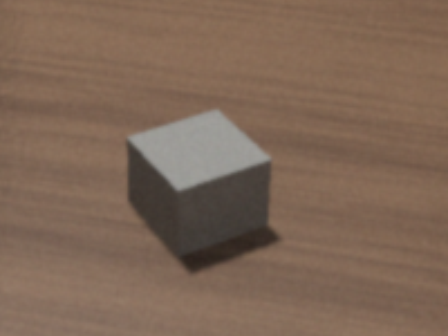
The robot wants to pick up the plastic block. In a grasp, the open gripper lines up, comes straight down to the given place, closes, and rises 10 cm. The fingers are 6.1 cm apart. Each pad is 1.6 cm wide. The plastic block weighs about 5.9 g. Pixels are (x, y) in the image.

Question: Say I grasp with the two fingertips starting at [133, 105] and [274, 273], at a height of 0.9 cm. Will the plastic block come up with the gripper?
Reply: Yes.
